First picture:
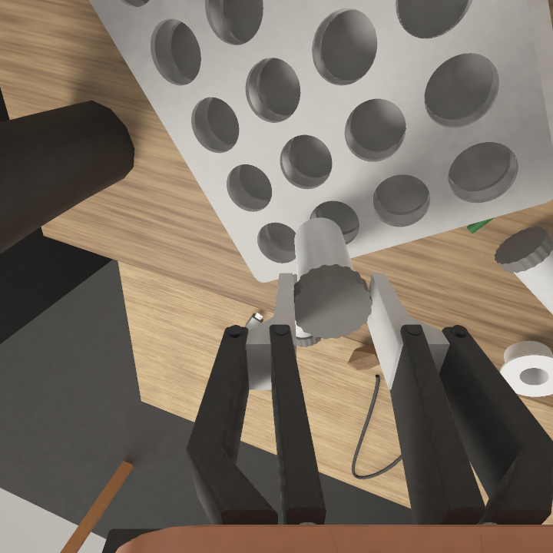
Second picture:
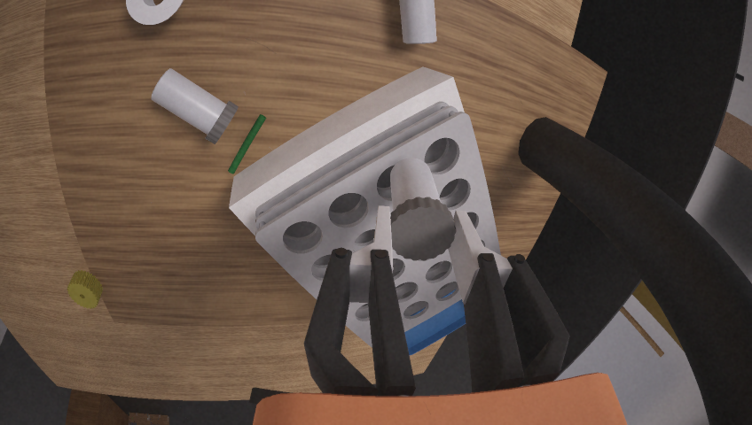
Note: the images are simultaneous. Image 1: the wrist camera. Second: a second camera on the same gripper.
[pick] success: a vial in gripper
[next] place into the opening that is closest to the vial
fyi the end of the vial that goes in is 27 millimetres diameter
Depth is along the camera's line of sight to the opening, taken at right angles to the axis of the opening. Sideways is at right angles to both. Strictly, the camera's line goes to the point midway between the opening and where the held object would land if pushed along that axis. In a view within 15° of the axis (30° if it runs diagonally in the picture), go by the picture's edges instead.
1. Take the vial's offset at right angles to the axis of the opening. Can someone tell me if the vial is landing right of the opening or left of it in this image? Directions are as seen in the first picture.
It's landing left of it.
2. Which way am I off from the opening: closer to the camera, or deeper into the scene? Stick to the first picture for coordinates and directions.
Deeper into the scene.
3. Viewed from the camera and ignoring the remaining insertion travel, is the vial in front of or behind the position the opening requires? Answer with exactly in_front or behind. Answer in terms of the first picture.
behind
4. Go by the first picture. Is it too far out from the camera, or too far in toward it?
Too far out from the camera, 9.3 mm.
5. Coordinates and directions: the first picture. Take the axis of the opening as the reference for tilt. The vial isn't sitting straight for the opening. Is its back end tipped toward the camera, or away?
Toward
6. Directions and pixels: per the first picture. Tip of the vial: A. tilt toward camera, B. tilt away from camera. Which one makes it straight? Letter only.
A
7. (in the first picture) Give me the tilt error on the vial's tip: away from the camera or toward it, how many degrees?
Away from the camera, 6.6°
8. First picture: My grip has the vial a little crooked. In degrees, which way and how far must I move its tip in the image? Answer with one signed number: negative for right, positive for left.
-17.0°
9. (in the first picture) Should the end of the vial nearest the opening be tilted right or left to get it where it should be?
right
